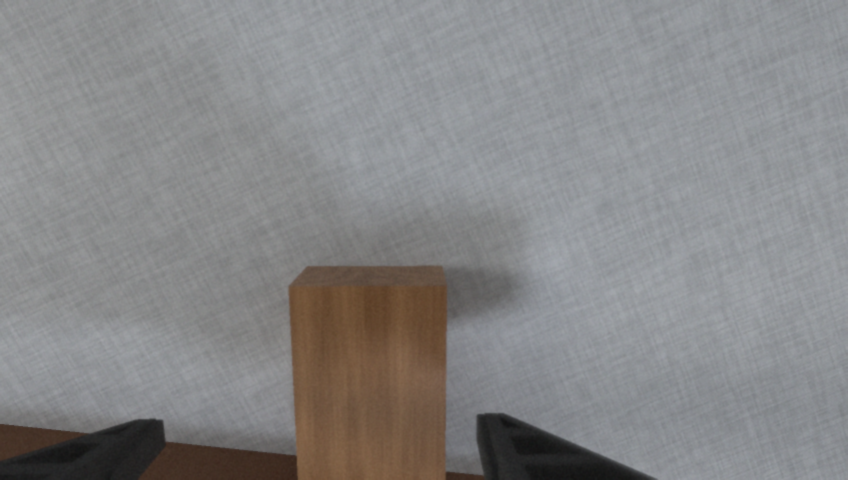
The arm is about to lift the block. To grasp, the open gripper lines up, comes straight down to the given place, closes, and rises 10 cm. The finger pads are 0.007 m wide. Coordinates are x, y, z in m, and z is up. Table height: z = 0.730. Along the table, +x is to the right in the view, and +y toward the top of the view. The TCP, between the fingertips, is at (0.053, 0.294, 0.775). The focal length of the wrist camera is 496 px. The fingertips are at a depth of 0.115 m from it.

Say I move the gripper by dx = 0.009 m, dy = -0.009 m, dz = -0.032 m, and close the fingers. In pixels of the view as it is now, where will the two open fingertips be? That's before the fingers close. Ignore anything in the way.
(252, 397) and (493, 393)

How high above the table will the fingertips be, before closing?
0.013 m

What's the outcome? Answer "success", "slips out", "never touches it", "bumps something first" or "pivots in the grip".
success

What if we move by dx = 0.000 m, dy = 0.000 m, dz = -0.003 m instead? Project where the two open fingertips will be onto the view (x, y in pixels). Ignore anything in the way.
(172, 424) and (474, 419)
